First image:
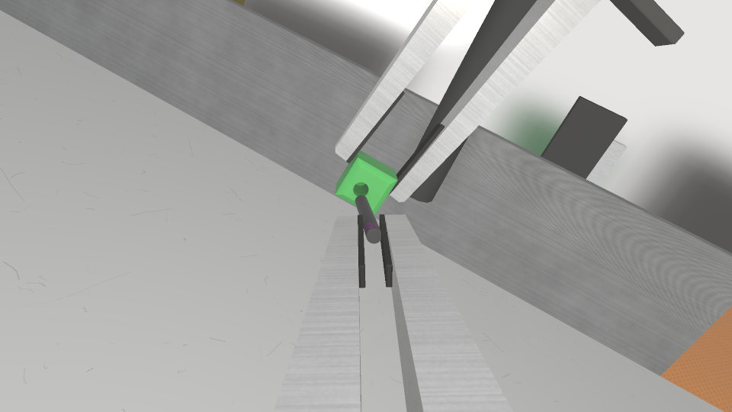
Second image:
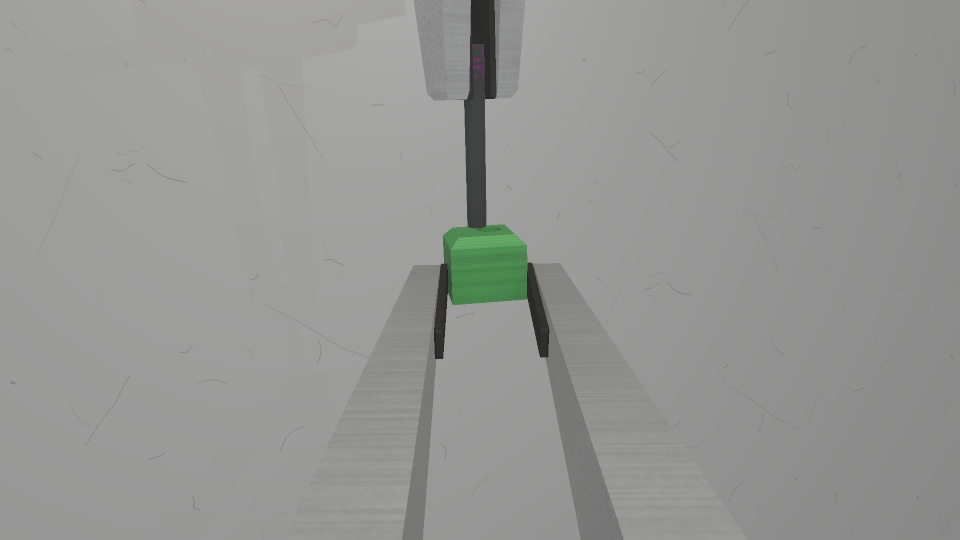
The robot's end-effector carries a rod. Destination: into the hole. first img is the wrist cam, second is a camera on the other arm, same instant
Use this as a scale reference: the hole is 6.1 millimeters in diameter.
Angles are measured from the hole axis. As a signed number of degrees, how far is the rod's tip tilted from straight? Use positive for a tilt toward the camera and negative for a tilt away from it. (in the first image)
-6°
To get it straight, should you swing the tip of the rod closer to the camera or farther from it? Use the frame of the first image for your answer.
closer
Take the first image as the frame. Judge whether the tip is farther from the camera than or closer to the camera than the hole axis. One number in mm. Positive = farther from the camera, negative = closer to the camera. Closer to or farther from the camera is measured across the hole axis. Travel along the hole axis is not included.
4.6
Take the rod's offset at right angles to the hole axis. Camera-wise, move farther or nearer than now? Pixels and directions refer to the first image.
Nearer
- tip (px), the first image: [361, 201]
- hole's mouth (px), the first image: [360, 189]
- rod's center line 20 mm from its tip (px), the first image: [366, 214]
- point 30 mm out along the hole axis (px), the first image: [362, 219]
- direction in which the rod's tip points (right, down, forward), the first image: [-0.08, -0.25, 0.96]
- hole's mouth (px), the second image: [489, 229]
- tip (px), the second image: [476, 225]
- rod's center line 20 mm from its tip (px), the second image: [475, 147]
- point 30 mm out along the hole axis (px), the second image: [485, 106]
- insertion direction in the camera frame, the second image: [0.04, 0.97, 0.26]
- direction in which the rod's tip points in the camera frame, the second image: [0.03, 0.92, 0.39]
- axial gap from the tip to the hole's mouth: 0.5 mm
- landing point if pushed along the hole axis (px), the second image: [477, 227]
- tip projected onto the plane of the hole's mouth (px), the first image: [361, 200]
